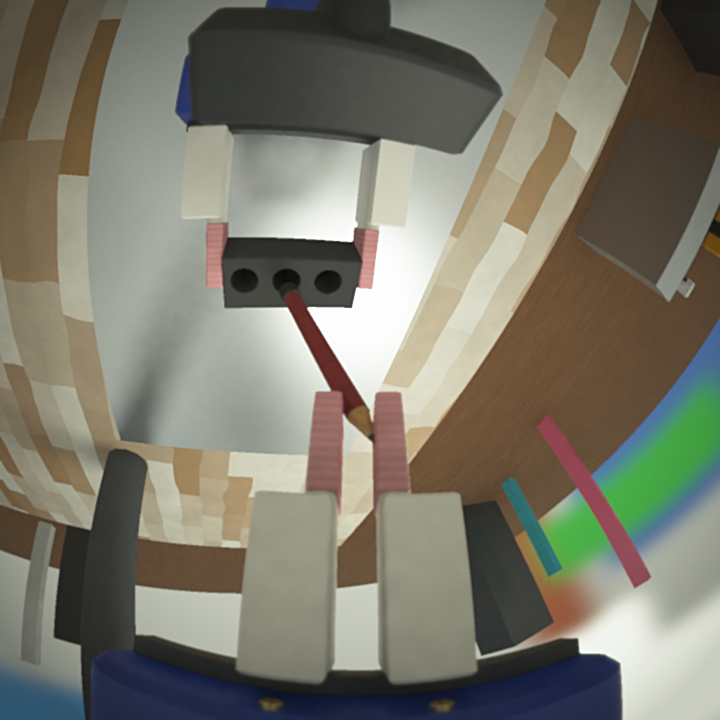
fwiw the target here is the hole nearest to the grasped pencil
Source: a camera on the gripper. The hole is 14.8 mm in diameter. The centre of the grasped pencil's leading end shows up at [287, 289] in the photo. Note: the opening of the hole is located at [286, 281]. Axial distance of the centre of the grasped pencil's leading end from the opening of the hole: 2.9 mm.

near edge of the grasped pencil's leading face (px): [287, 283]
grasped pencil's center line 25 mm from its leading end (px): [302, 315]
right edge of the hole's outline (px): [300, 280]
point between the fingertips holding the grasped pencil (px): [358, 413]
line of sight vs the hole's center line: 31°
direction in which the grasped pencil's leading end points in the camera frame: [-0.44, -0.65, 0.62]
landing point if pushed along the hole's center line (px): [287, 286]
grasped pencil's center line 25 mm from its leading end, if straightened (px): [289, 319]
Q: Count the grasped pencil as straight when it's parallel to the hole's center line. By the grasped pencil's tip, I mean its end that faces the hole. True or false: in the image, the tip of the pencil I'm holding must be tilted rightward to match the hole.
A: True
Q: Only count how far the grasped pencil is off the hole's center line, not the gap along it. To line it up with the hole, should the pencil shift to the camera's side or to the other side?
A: the camera's side
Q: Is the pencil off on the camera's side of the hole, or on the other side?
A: the other side
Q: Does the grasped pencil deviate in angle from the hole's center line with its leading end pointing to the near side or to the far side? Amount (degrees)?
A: far side, 2°
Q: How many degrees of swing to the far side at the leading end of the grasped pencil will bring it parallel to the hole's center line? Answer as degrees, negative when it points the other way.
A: -2
